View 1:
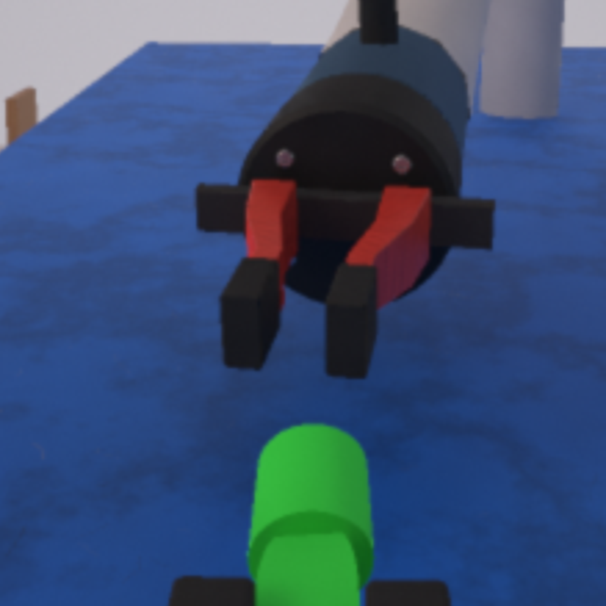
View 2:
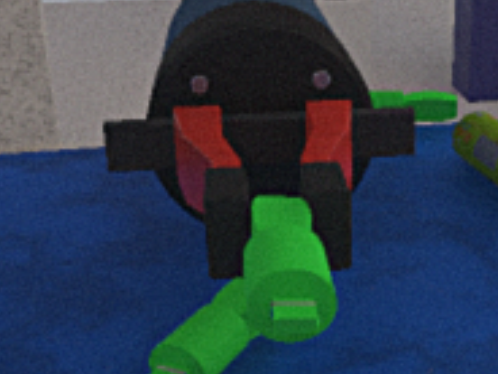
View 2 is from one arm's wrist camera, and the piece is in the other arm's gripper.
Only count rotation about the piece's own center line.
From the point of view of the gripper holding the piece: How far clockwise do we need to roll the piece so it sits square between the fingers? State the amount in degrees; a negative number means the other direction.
5
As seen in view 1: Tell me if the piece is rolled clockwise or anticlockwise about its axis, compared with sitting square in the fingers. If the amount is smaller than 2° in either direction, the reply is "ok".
anticlockwise
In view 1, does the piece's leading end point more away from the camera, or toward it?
away
